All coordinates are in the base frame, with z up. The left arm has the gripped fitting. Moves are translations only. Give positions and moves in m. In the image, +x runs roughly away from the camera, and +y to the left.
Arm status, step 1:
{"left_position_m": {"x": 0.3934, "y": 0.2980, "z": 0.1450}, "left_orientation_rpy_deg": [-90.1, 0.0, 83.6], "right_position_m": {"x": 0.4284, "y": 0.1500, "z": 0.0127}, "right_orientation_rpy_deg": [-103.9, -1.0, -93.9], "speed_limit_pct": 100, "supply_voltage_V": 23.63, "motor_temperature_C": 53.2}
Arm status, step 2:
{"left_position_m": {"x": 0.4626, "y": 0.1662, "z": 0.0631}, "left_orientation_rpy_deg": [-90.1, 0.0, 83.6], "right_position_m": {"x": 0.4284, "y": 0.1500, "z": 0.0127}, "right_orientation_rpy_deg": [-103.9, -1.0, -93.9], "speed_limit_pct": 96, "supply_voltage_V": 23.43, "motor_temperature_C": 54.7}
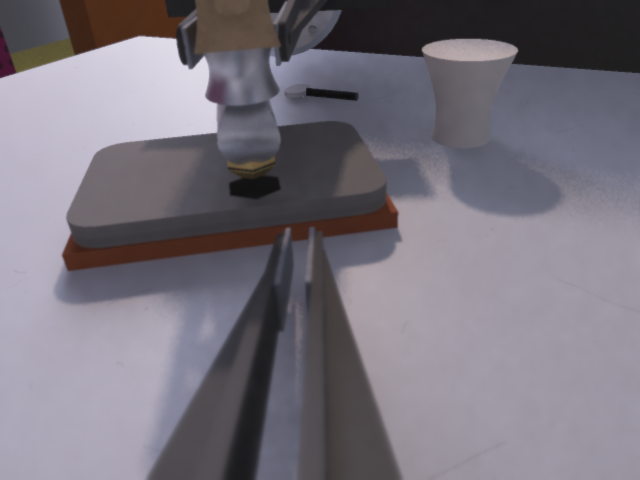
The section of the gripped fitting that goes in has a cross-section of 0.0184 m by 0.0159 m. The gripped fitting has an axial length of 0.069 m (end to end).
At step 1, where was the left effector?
{"x": 0.3934, "y": 0.2980, "z": 0.1450}
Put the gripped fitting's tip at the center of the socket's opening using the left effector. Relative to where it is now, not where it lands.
{"x": -0.0004, "y": -0.0002, "z": -0.0049}
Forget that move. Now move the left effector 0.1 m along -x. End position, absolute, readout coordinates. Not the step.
{"x": 0.3626, "y": 0.1662, "z": 0.0631}
